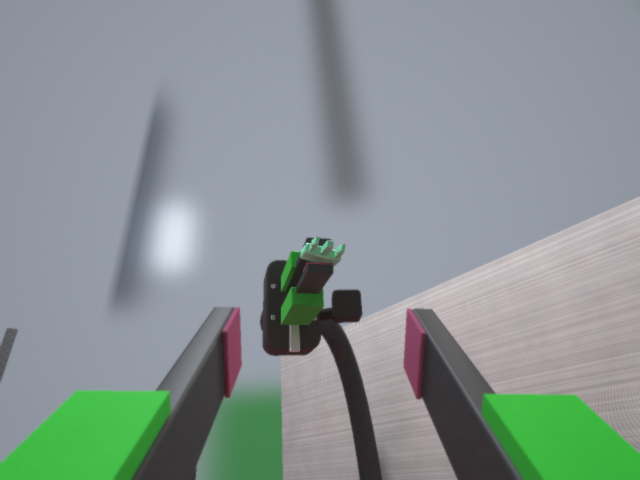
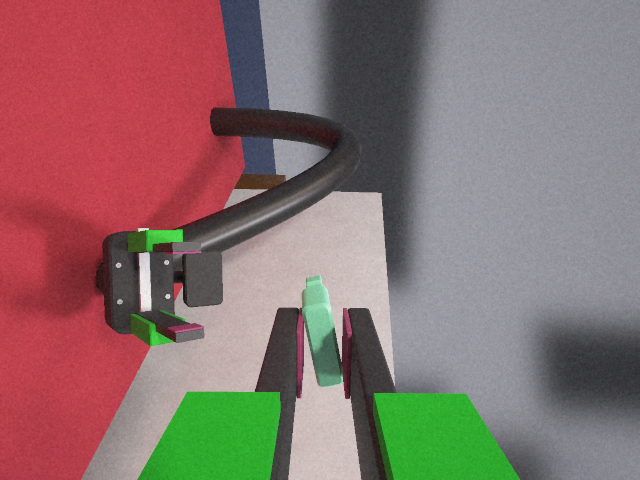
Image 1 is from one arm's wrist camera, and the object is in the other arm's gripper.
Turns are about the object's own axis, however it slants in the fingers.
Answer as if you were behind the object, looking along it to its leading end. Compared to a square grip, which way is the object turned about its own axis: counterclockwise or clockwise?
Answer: counterclockwise
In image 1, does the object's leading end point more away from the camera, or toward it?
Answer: toward
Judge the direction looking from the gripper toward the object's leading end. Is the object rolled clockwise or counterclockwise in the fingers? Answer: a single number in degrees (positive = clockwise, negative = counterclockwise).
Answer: -11
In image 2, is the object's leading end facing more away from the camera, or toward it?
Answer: away
